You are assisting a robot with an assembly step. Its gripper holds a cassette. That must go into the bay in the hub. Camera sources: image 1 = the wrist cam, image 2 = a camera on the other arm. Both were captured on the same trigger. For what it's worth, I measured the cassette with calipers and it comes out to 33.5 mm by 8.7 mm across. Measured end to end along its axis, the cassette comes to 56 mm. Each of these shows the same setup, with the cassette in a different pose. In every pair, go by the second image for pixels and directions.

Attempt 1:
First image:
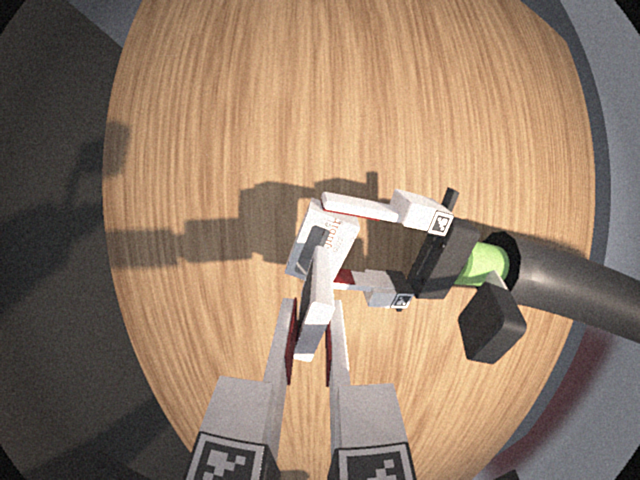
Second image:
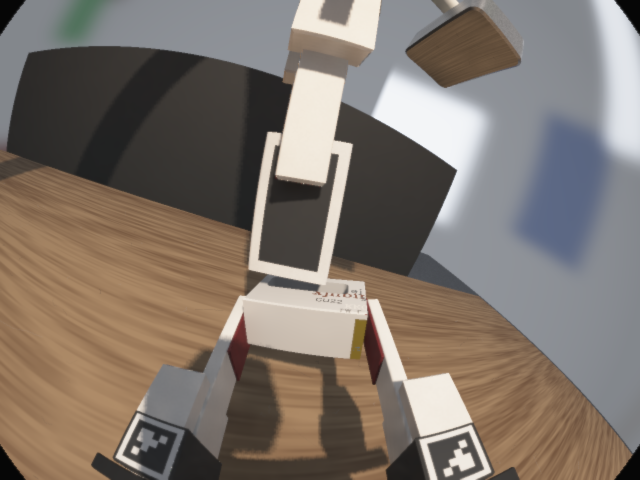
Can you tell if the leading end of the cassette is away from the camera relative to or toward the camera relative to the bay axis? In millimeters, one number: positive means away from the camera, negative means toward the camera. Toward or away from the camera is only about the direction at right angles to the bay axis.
-4.0
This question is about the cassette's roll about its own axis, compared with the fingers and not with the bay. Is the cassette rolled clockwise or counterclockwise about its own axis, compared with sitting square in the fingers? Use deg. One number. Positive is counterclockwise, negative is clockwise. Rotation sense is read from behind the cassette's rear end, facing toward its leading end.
-16
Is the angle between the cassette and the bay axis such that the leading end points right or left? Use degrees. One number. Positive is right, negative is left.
-7
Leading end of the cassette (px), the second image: (287, 274)
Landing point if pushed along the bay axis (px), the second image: (287, 288)
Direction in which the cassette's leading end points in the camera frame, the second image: [-0.18, 0.96, 0.21]

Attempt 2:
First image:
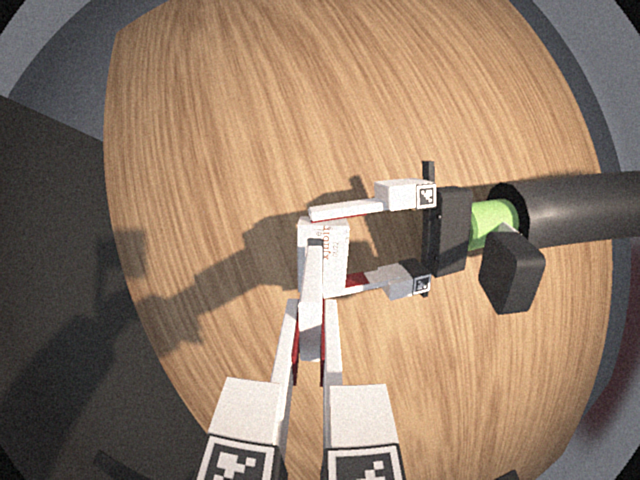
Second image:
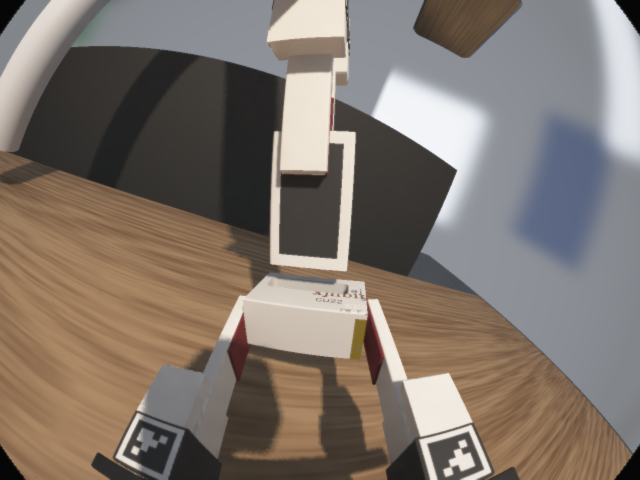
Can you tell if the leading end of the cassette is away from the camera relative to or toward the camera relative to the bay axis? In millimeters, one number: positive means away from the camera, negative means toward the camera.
0.0
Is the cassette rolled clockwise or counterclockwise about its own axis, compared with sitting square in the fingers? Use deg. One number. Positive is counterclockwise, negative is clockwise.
0
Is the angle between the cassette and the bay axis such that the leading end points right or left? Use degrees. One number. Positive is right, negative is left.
0
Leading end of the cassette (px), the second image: (308, 264)
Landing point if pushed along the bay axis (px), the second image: (308, 285)
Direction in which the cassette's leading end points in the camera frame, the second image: [-0.05, 0.98, 0.22]

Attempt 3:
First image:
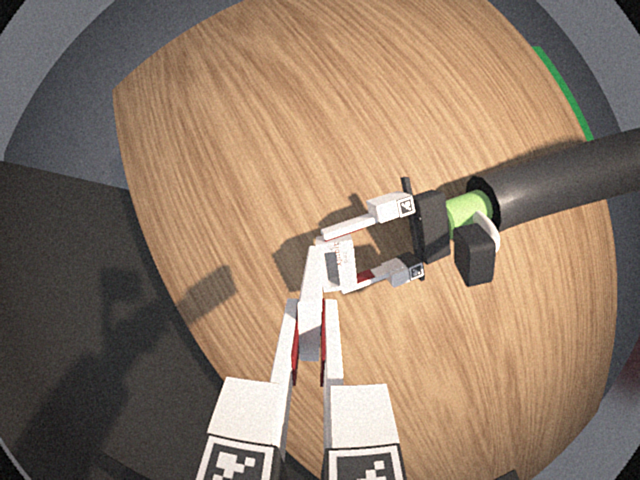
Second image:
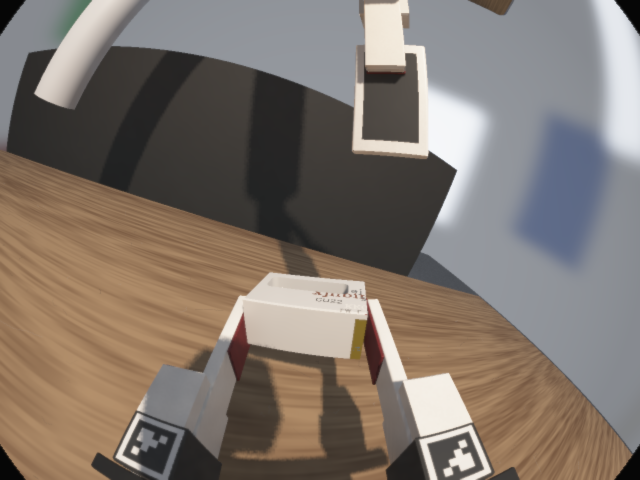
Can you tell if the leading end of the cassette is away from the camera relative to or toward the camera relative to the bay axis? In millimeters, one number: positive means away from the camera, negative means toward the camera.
8.2
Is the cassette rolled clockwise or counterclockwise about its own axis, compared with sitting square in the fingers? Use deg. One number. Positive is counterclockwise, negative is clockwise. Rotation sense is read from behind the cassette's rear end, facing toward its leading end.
0
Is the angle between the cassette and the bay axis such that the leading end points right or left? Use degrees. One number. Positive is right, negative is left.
-1
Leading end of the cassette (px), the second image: (389, 154)
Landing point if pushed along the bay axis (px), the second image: (378, 284)
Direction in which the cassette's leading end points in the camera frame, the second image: [-0.06, 0.98, 0.20]

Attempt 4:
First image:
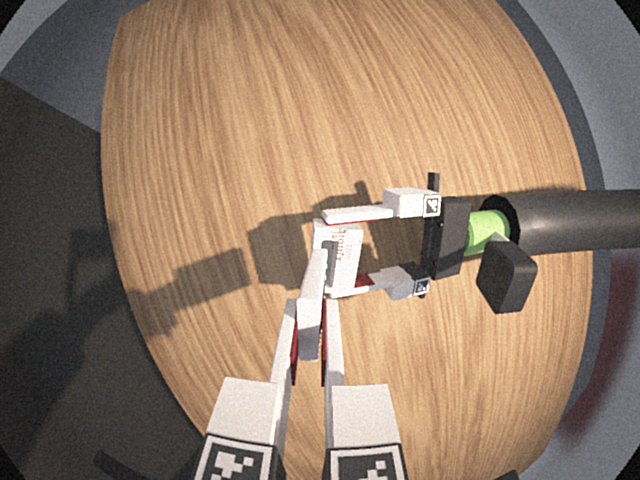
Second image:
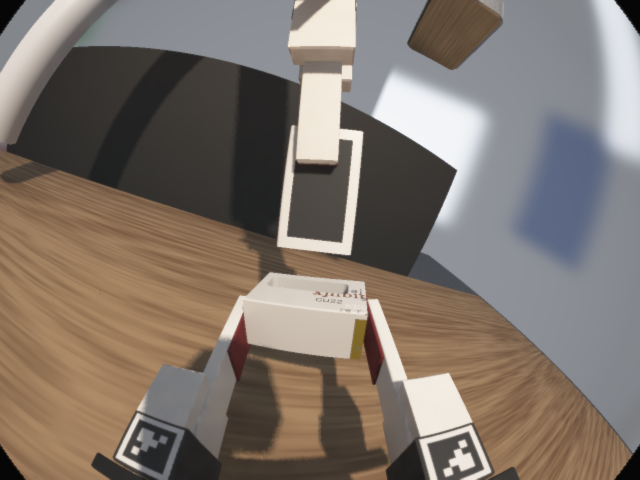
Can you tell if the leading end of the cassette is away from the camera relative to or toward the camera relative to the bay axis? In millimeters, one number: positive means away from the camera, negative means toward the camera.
6.5
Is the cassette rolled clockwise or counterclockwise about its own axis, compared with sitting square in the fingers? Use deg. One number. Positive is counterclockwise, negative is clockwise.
0
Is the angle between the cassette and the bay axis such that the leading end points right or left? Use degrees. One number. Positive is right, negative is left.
-4
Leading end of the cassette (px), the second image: (313, 249)
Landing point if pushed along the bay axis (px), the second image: (312, 280)
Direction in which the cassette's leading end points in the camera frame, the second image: [-0.11, 0.99, 0.09]
